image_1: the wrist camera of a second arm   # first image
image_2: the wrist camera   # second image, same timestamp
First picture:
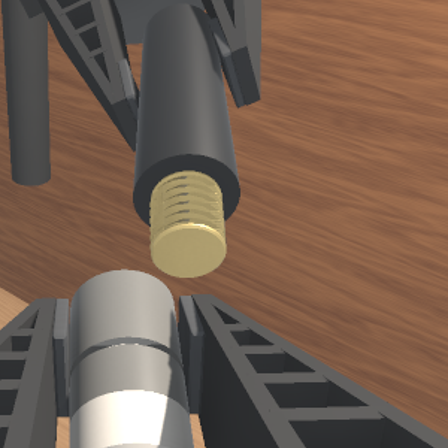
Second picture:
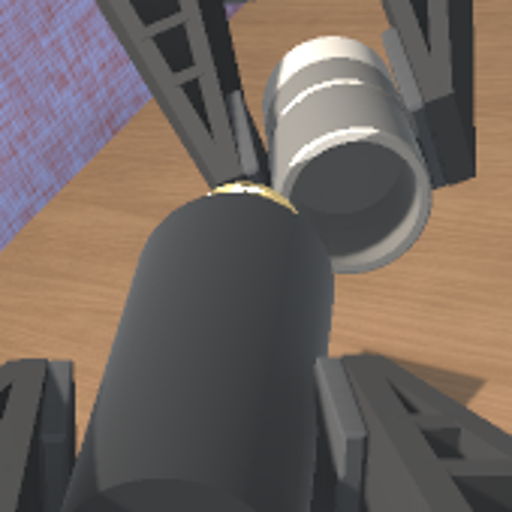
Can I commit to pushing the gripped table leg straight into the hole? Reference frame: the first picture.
Not yet. Tilt the gripped table leg's tail end 5 degrees left and 6 degrees farther from the camera, pivoting on its tip. Move the gripped table leg 15 mm left and 3 mm farther from the camera. Then guide it straight in.
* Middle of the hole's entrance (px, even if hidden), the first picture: (122, 308)
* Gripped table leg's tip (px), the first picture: (188, 254)
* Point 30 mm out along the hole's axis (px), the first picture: (116, 217)
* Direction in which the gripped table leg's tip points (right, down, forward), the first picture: [-0.05, 0.81, -0.59]
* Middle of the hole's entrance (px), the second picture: (354, 204)
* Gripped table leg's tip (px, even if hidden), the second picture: (244, 240)
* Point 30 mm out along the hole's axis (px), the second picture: (380, 307)
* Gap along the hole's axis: 10 mm
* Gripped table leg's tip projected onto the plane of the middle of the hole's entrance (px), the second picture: (241, 208)
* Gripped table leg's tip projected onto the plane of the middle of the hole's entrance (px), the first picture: (194, 287)
